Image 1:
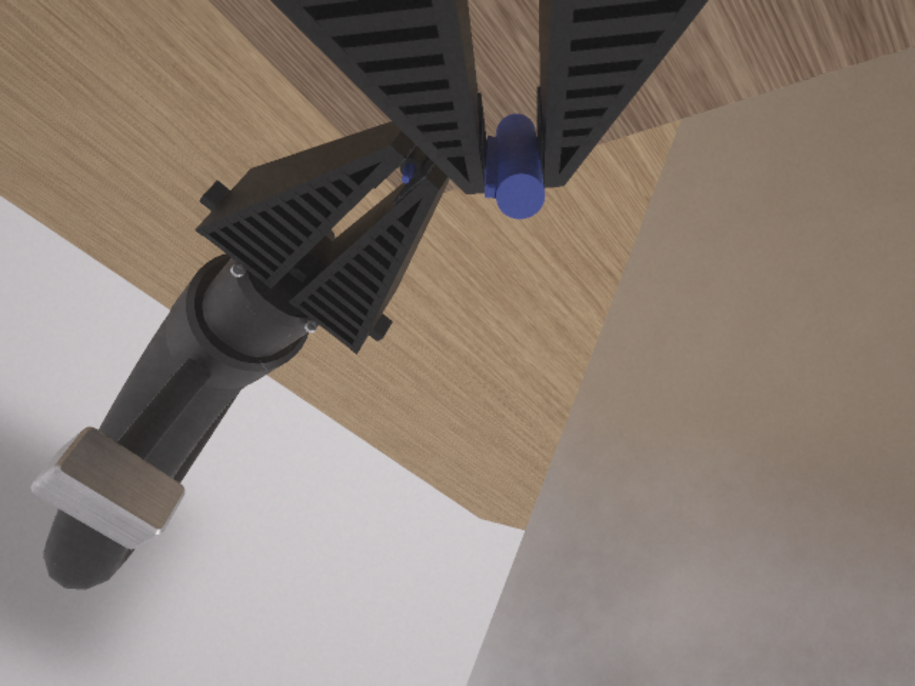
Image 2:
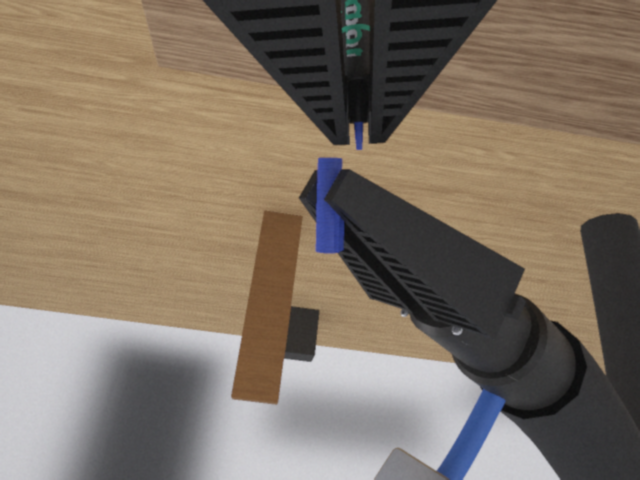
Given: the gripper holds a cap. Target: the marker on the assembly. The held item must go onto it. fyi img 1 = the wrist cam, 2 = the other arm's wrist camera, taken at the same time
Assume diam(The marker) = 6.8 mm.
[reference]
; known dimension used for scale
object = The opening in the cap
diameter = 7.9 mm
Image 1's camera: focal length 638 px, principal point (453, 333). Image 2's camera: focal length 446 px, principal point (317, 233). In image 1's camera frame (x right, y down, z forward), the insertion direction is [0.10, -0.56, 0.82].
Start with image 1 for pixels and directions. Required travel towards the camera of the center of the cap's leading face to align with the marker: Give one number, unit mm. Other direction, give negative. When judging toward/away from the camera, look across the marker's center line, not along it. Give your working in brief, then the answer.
Image 1: leading end at (515, 133), marker at (405, 179)
Image 2: leading end at (330, 158), marker at (359, 149)
Let g be the gap along the axis, d the offset away from image 1's camera, and s the offset to the right in image 1
s ≈ 24.5 mm
In image 1 it looks -22.7 mm out along the axis: 0.39 g + 0.91 d - 0.16 s = -22.7
In image 2 it looks 2.8 mm out along the axis: 1.0 g - 0.07 d + 0.04 s = 2.8
Solving: g = 0.4 mm, d = -20.8 mm
Final answer: -20.8

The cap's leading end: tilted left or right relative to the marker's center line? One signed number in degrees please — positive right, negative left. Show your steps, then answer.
Leading end at (515, 133)
30 mm back along its center line: (519, 180)
If it were straight, that would be at (513, 174)
The difference has a component of 7.8 px right
At about 4.6 px/mm, that's 7.8 / 4.6 = 1.7 mm
Its tail end leans asin(1.7 / 30) = 3° that way, so its leading end points left
Final answer: -3

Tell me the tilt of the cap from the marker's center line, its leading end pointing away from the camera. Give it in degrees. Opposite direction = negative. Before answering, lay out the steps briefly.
Leading end at (515, 133)
30 mm back along its center line: (519, 180)
If it were straight, that would be at (513, 174)
The difference has a component of 3.9 px away from the camera
At about 4.5 px/mm, that's 3.9 / 4.5 = 0.9 mm
Its tail end leans asin(0.9 / 30) = 2° that way, so its leading end points towards the camera
Final answer: -2

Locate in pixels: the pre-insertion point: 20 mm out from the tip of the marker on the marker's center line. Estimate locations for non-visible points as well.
(392, 209)

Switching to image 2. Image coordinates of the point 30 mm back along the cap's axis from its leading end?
(328, 231)

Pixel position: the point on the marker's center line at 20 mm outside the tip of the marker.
(361, 208)

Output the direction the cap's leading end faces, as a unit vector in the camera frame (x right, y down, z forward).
[0.02, -0.99, -0.11]

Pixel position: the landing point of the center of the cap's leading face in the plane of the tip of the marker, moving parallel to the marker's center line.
(330, 157)

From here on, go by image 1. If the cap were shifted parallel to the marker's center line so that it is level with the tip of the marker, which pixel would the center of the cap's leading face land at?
(515, 132)
